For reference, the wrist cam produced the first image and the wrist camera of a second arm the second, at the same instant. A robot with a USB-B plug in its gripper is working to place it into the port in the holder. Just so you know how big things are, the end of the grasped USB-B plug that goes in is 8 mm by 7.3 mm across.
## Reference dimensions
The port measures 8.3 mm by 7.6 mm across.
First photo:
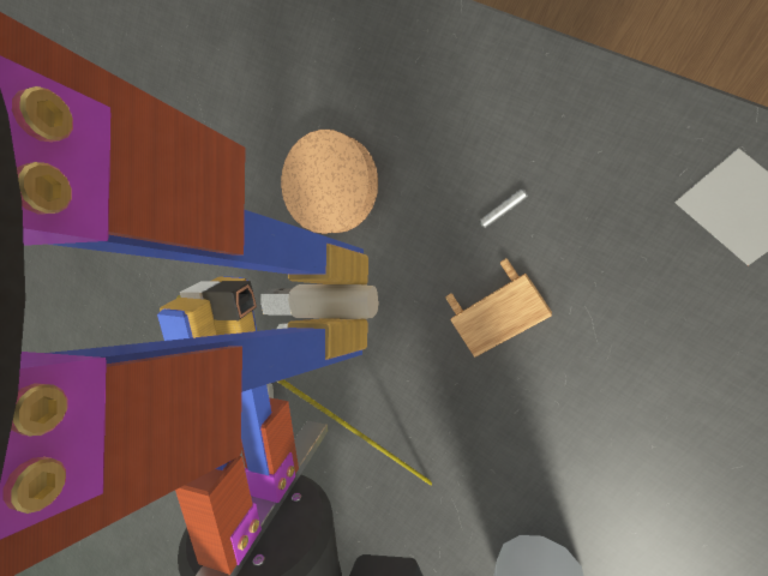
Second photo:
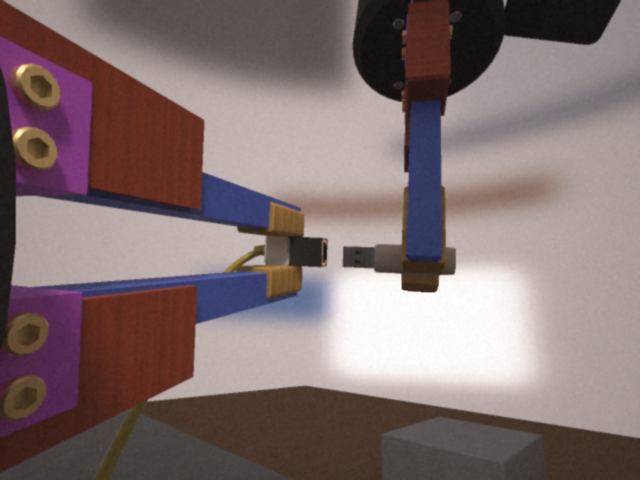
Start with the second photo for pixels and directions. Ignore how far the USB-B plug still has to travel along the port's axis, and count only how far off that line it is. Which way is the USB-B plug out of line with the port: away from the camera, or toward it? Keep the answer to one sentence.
It is out of line toward the camera.
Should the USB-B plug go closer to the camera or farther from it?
Farther
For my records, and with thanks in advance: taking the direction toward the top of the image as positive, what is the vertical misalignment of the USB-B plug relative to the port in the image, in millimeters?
-1.4 mm
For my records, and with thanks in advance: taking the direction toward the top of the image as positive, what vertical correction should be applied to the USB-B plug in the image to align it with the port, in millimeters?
+1.4 mm
